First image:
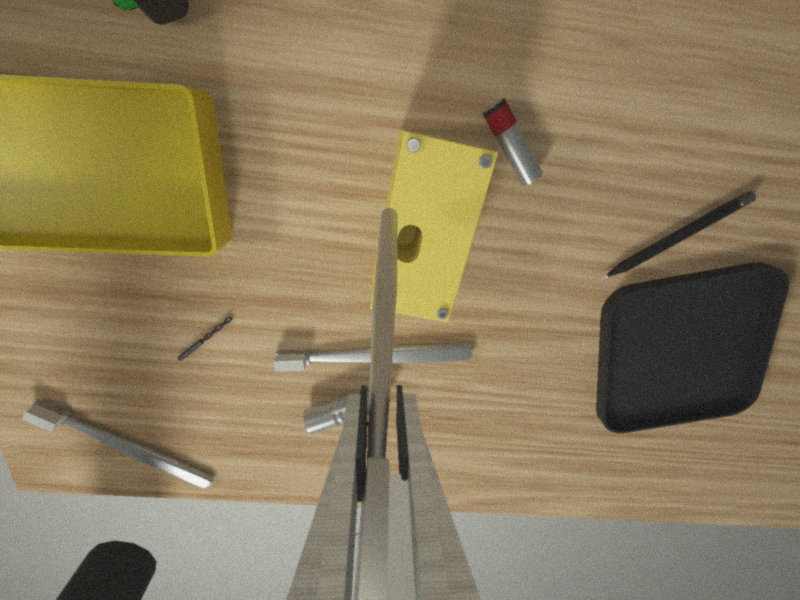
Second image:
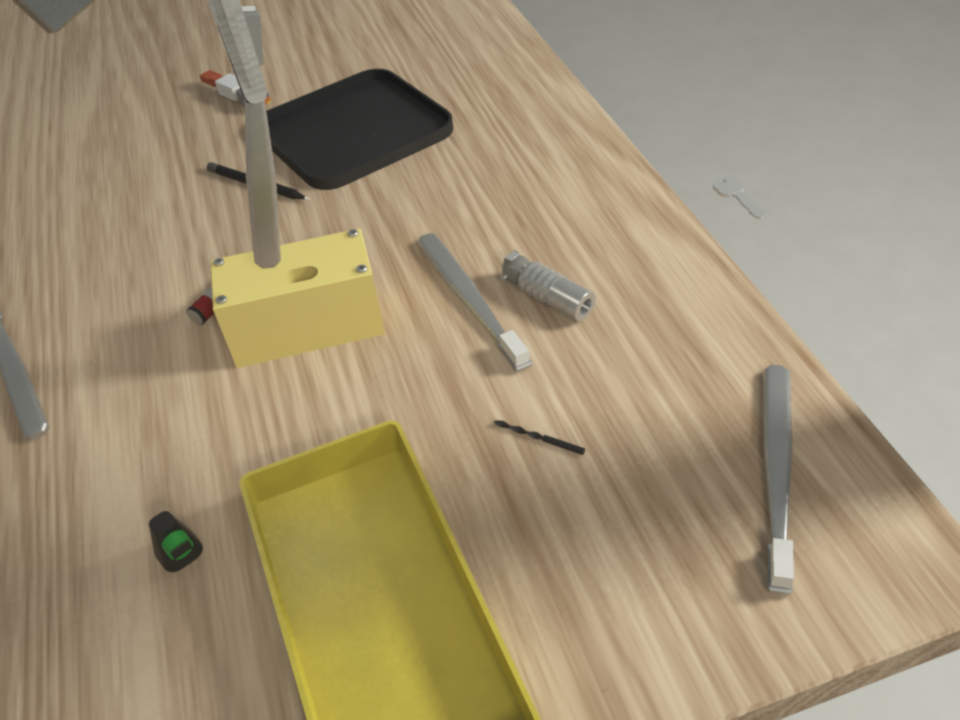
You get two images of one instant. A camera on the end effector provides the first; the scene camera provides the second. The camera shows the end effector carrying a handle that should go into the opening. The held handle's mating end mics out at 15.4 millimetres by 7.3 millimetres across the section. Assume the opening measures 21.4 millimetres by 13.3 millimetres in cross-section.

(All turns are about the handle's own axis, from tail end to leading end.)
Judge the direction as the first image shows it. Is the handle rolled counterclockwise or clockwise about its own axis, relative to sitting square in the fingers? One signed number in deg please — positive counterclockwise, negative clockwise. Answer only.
-8
